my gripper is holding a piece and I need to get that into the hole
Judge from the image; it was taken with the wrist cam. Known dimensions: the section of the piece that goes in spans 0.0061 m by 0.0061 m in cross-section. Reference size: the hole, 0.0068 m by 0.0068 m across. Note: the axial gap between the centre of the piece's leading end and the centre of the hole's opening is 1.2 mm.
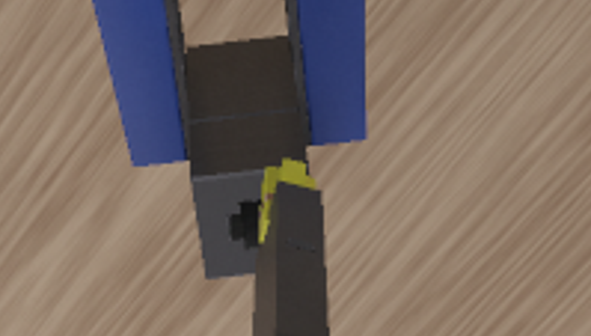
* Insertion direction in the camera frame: [-0.08, -0.62, 0.78]
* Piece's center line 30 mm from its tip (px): (288,284)

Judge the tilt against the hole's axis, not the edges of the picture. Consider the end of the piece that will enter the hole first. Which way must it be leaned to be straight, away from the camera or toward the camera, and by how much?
Toward the camera, 5.6°

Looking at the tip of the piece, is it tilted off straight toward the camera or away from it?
Away
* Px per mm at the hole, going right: 7.9
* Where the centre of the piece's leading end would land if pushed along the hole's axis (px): (287,173)
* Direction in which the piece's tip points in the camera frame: [-0.01, -0.54, 0.84]

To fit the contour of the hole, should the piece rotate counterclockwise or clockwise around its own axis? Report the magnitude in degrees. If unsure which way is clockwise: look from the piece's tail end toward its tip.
Counterclockwise, 20.6 degrees

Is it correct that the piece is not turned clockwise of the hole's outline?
No

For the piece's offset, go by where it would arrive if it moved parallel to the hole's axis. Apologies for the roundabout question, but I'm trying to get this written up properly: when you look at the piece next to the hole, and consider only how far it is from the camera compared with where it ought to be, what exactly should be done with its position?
Move it farther from the camera

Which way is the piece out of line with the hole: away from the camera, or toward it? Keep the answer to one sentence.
It is out of line toward the camera.

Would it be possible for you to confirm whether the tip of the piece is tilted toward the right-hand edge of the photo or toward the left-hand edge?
It is tilted toward the right-hand edge.
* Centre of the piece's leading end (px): (288,177)
